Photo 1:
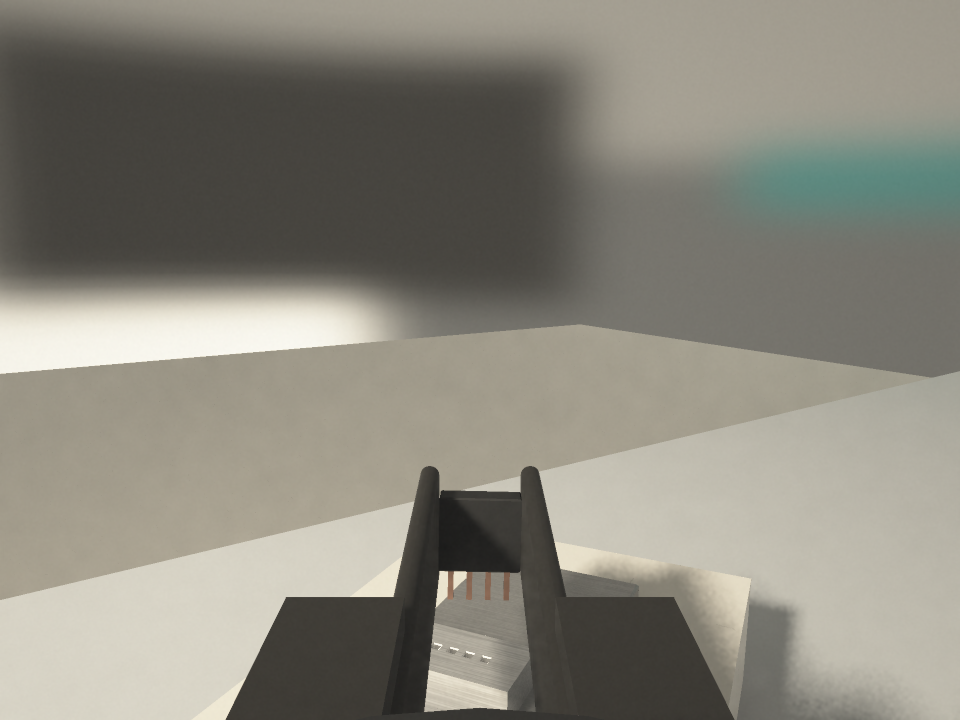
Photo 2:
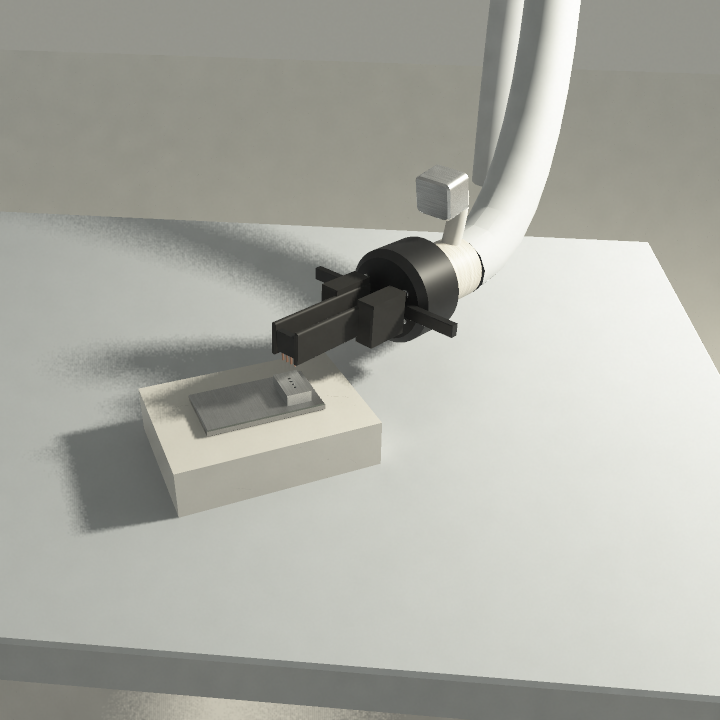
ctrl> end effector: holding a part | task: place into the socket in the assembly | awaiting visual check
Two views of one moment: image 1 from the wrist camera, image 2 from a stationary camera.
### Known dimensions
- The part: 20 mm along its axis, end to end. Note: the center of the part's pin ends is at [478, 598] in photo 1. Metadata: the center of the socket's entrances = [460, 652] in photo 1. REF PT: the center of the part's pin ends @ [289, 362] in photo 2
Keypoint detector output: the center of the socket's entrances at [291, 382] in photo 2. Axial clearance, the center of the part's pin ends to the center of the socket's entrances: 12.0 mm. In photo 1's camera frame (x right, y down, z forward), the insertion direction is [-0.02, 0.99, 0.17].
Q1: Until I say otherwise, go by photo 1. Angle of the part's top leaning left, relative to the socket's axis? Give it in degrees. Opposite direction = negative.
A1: -1

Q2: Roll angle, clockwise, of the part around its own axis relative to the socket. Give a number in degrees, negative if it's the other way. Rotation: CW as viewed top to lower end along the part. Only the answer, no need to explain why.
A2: -24

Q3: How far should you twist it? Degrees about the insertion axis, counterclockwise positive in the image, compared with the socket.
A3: -24

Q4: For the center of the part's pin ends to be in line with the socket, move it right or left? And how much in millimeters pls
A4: 3.3 mm left

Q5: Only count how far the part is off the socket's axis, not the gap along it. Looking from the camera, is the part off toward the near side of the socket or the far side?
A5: Near side

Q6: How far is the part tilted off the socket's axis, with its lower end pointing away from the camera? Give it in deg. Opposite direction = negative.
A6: 0
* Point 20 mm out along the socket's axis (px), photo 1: [461, 555]
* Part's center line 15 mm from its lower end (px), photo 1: [480, 523]
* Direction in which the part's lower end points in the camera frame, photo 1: [-0.02, 0.99, 0.16]
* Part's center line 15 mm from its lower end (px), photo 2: [288, 341]
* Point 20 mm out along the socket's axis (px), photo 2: [290, 354]
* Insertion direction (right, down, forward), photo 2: [-0.02, 0.86, 0.51]
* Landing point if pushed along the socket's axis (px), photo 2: [289, 379]
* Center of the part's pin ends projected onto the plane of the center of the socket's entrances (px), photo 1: [477, 657]
